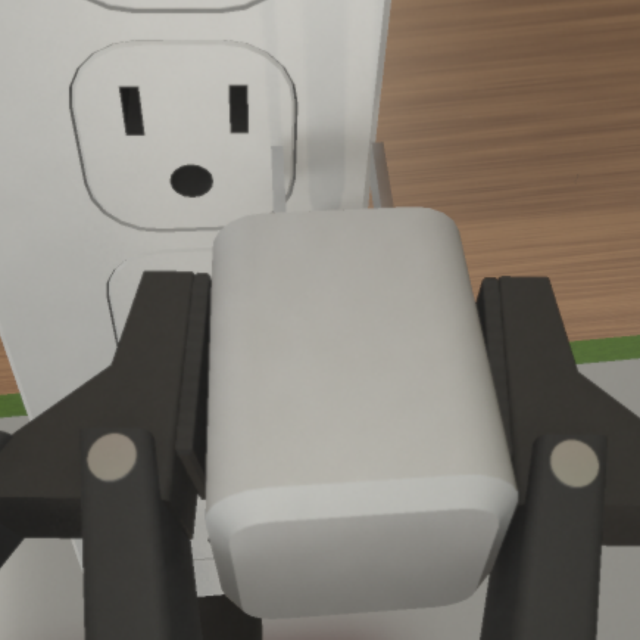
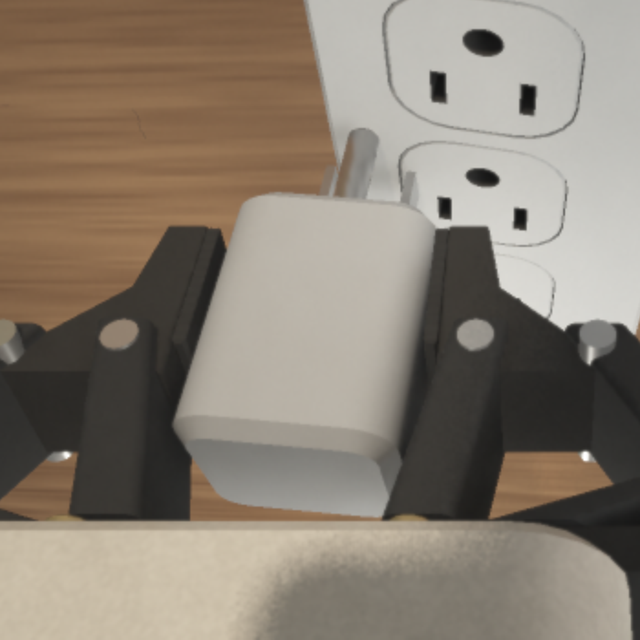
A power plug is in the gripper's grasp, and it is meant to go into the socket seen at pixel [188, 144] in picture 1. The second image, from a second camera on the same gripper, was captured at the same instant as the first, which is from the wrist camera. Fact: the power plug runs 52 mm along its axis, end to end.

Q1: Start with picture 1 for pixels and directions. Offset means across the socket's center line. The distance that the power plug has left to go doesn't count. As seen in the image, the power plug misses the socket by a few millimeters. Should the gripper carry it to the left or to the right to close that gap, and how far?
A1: To the left, 17.3 mm
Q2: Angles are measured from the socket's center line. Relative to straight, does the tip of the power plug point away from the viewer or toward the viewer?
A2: toward
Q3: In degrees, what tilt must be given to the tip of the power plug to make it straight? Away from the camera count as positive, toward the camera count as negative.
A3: +3°
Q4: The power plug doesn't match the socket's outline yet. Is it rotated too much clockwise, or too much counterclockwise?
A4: It's rotated too much counterclockwise.
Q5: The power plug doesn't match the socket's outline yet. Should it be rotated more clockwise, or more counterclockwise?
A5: It should be rotated more clockwise.
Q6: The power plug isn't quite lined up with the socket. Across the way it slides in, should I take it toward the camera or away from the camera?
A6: toward
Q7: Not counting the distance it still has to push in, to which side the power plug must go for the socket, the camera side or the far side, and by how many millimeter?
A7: To the camera side, 8.5 mm.
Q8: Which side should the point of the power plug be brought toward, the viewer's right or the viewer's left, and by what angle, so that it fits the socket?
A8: The viewer's left, 2°
